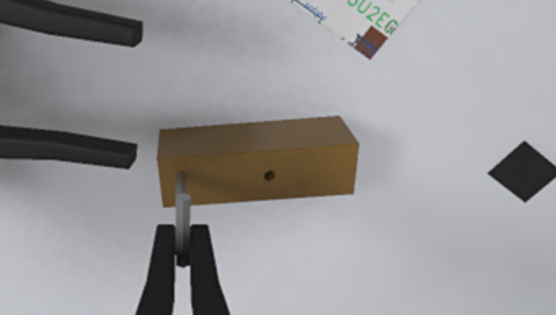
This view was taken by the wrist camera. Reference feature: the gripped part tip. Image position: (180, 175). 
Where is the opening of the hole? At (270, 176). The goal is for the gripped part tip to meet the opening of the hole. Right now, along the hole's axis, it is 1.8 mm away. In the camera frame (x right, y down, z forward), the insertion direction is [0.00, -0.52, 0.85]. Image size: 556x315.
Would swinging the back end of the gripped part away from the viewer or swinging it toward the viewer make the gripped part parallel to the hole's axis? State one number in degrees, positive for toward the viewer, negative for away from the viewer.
-3
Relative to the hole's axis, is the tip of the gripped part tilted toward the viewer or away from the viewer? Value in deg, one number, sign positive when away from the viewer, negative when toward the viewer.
3
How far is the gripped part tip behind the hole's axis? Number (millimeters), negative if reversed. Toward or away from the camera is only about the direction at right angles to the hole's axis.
-8.9
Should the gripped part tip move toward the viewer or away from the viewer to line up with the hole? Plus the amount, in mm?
8.9 mm away
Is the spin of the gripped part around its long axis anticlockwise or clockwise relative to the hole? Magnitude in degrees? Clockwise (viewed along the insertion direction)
Hard to tell from this view: probably between 14° clockwise and 17° anticlockwise. A closer look or another angle would help.
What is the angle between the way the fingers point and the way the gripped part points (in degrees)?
4
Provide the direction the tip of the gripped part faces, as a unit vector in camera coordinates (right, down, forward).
[-0.02, -0.47, 0.88]
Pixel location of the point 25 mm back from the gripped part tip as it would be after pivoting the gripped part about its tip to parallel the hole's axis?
(180, 203)
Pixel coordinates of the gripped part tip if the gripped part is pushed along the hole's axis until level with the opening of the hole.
(180, 173)
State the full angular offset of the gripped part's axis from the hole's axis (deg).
4
